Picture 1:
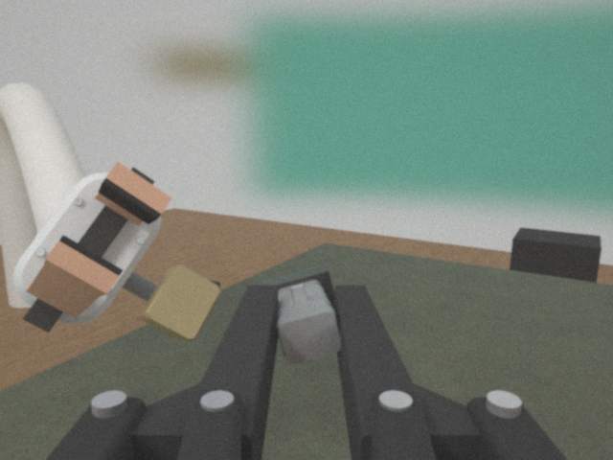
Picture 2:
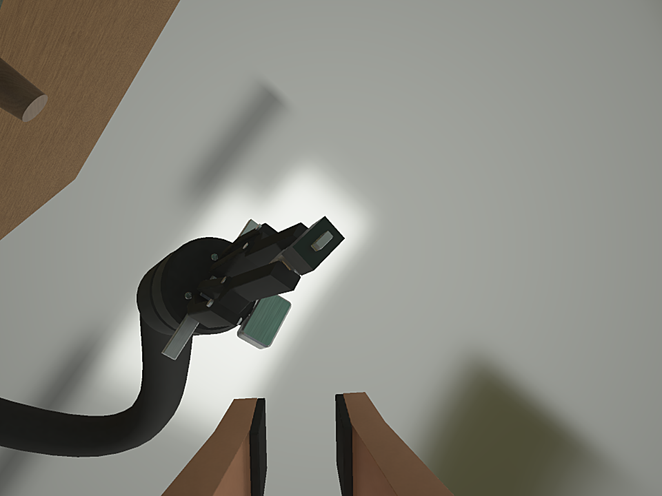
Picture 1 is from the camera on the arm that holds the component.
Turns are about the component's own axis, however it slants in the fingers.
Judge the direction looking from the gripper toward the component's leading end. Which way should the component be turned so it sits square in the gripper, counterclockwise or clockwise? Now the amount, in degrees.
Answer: 14.8° clockwise
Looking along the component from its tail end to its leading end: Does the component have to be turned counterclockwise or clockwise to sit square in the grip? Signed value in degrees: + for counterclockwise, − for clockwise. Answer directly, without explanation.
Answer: -14.8
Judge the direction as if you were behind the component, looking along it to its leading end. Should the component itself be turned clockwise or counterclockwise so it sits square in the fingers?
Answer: clockwise
